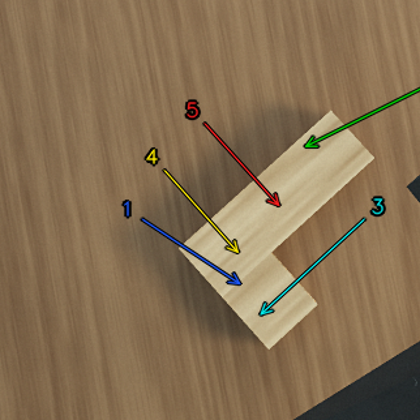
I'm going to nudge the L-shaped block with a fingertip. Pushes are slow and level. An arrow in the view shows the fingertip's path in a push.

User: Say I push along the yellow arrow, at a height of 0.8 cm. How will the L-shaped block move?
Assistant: It slides, and turns counterclockwise by about 15° (seen from above).
